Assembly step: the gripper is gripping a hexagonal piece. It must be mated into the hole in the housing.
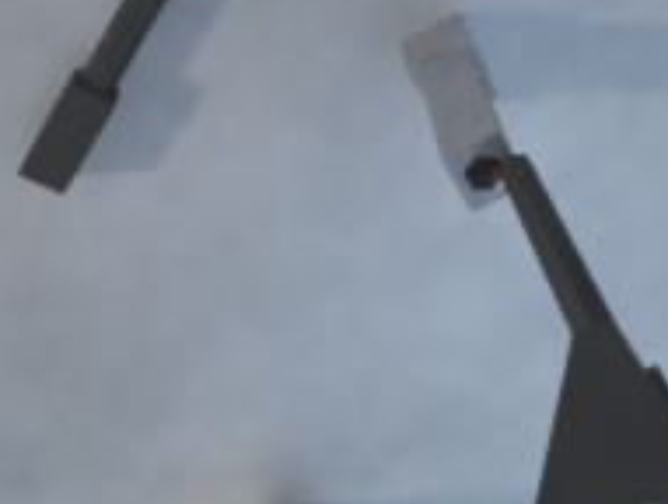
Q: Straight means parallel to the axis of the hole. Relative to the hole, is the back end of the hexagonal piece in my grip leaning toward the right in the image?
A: Yes
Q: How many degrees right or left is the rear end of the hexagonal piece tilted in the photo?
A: 2° right.
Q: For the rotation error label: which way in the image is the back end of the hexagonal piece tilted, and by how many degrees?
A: Right, 2°
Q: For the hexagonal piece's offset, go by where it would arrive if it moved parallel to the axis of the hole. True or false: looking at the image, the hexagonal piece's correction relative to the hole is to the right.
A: False
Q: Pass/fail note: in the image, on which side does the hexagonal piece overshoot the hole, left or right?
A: Right
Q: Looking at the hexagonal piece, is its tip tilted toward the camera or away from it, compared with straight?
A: toward
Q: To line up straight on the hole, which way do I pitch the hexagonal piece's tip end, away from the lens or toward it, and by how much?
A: Away from the lens, 2°
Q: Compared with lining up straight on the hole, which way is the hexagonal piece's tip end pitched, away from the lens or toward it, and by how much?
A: Toward the lens, 2°
